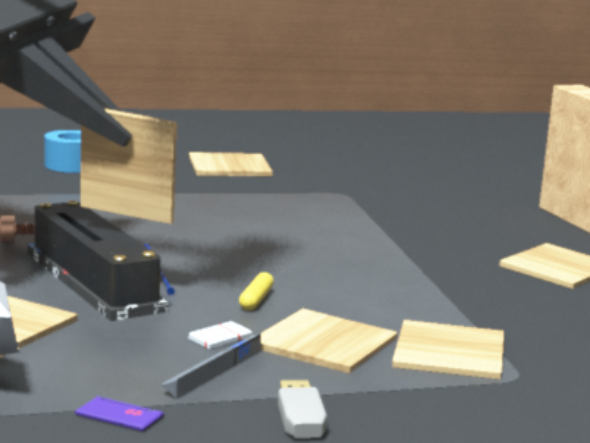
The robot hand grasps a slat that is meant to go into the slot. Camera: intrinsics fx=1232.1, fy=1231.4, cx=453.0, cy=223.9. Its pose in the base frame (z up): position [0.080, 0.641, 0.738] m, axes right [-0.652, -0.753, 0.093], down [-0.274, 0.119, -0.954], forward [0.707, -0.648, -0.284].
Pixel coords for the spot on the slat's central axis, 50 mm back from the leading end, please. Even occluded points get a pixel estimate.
[128, 120]

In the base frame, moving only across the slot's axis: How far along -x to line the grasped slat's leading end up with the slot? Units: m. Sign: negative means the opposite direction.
-0.0214

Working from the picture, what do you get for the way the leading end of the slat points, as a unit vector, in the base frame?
[0.05, -0.03, -1.00]

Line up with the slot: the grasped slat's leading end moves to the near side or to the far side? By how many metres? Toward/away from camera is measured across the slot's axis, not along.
Can't tell exactly from this view: probably between 0.0050 m to the far side and 0.0160 m to the far side. A closer look or another angle would help.

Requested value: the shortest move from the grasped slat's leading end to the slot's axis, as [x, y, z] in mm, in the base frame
[21.4, 16.0, 0.0]

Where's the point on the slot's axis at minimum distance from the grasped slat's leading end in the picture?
[79, 206]

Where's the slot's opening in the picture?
[78, 226]

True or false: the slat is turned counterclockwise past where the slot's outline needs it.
True

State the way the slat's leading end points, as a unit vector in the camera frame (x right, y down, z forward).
[-0.11, 0.94, 0.34]

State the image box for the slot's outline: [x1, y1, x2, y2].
[54, 212, 104, 241]

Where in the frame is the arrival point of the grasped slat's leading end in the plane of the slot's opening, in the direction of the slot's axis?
[126, 234]

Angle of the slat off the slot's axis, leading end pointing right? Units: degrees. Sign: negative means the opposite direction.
0.1

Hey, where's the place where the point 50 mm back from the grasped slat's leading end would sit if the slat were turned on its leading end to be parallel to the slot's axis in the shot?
[128, 118]

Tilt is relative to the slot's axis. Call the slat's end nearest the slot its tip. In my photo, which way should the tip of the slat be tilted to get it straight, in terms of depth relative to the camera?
Toward the camera

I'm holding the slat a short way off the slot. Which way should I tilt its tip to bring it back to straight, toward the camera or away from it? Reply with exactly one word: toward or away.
toward

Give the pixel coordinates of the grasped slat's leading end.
[126, 214]
